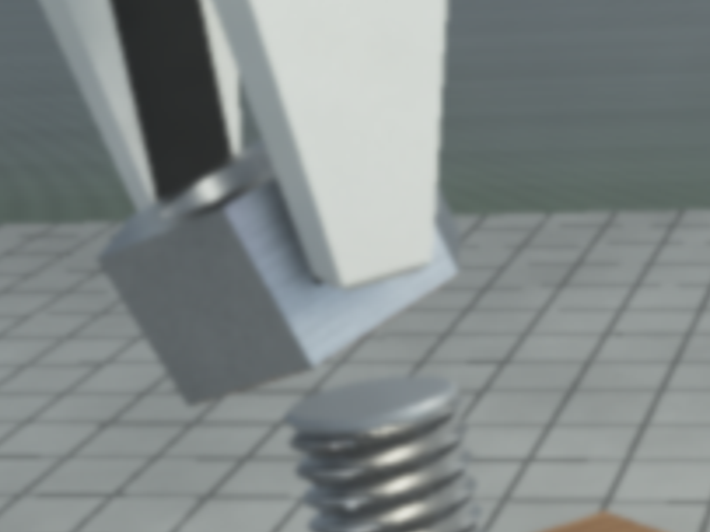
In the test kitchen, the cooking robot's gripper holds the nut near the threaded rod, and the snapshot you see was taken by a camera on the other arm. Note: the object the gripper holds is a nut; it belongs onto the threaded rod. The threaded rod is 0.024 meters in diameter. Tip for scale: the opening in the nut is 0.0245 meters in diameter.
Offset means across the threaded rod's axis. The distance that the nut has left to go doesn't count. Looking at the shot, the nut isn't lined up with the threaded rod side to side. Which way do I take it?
Right
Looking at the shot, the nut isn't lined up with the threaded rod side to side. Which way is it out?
Left
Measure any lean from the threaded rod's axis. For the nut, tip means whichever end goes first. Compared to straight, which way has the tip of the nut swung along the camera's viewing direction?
Away from the camera
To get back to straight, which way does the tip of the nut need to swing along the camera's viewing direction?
Toward the camera
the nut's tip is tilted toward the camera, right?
no
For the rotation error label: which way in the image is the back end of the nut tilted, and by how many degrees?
Left, 18°
